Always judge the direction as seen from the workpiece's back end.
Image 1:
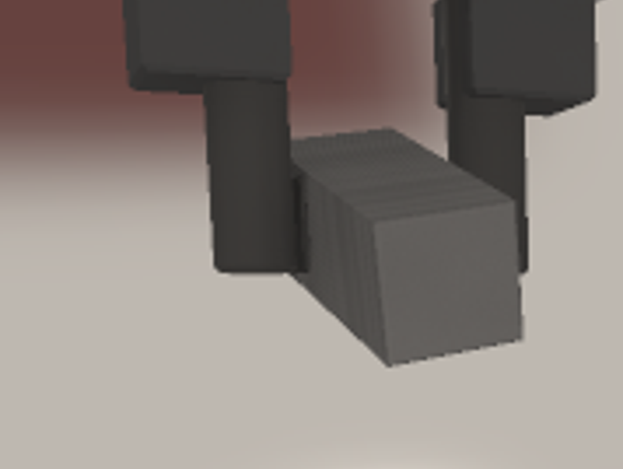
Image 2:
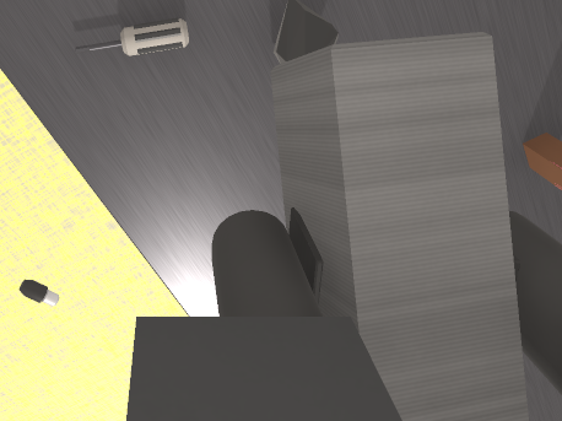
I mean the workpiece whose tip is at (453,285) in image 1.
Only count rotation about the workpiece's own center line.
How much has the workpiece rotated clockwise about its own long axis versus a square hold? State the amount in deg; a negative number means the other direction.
8
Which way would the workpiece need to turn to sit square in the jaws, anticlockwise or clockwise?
Anticlockwise
